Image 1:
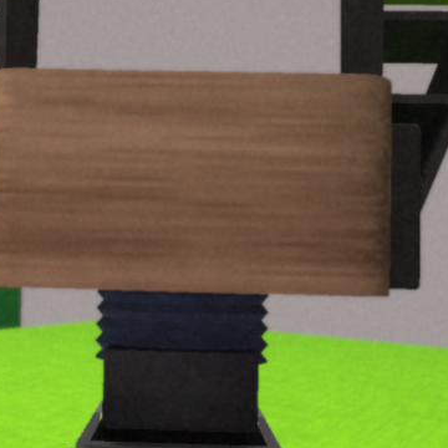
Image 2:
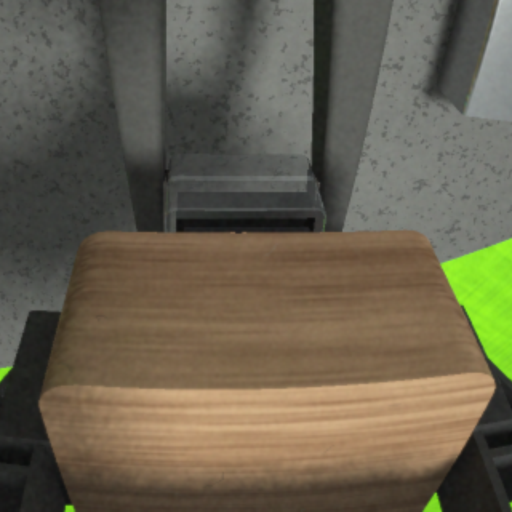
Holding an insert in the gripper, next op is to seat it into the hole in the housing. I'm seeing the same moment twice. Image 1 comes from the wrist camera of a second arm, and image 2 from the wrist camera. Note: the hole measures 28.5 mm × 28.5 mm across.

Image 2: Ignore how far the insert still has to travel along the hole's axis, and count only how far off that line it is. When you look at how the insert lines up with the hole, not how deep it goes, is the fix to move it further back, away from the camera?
Yes
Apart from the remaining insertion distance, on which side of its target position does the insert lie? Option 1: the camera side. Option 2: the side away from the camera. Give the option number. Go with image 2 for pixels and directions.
1
